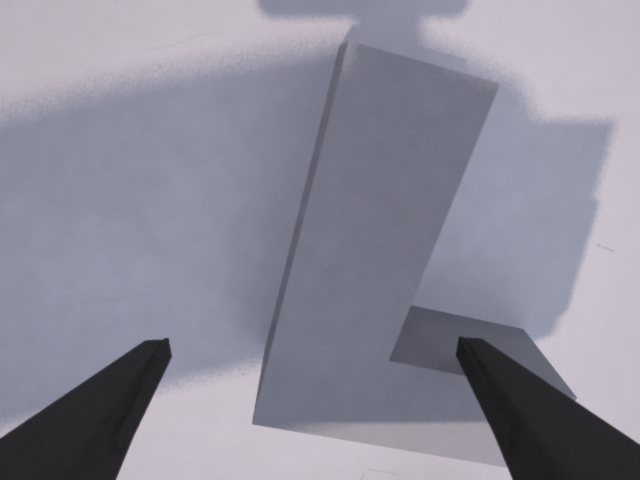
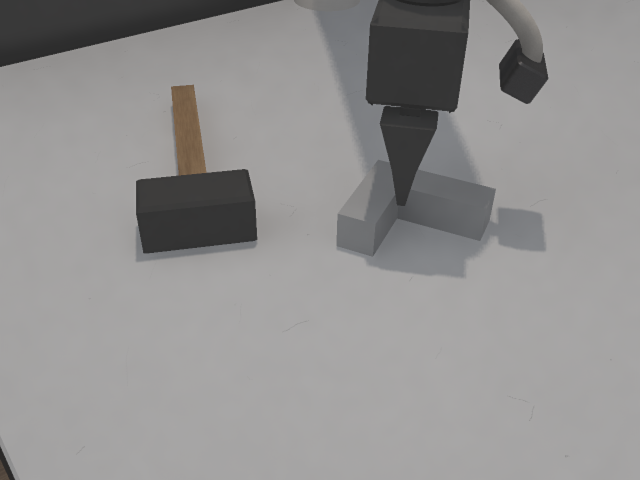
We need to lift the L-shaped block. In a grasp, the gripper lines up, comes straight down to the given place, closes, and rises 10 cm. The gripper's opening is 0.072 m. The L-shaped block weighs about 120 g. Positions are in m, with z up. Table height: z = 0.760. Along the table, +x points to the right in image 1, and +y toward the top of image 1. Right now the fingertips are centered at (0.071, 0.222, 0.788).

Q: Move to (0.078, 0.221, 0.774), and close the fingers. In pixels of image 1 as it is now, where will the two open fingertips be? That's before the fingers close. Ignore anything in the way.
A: (211, 320) and (464, 319)

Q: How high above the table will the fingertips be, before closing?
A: 0.014 m

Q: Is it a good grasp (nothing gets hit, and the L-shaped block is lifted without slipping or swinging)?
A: Yes.

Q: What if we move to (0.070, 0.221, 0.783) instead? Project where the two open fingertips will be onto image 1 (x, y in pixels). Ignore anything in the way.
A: (172, 337) and (445, 336)

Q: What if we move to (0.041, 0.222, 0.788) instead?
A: (49, 348) and (338, 346)

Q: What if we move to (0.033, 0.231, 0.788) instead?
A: (5, 320) and (306, 319)

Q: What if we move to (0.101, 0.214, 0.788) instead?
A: (292, 371) and (567, 369)
